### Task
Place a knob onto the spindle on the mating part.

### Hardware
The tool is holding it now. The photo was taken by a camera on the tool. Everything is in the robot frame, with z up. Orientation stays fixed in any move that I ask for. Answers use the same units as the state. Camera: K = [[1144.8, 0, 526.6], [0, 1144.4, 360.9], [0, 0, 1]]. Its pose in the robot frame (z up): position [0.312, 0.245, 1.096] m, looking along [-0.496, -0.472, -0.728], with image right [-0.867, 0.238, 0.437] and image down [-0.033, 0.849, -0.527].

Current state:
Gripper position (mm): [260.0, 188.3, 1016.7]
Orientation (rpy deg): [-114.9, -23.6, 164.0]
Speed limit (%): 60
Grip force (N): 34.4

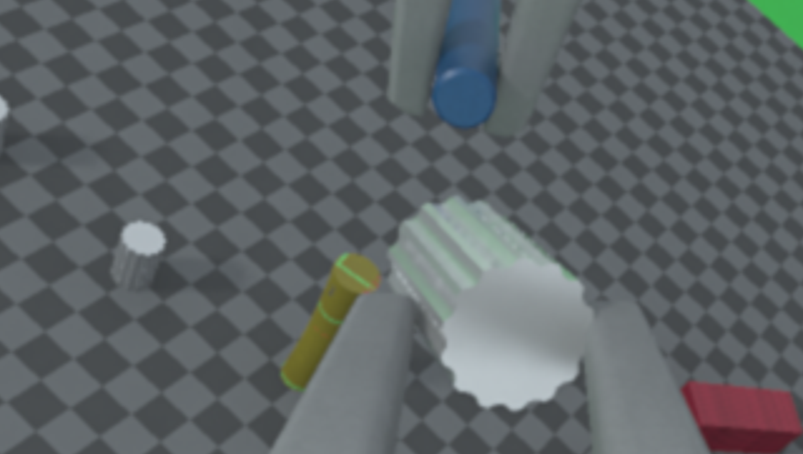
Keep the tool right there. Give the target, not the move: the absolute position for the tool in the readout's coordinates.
[260.0, 188.3, 1016.7]
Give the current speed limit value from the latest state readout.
60%
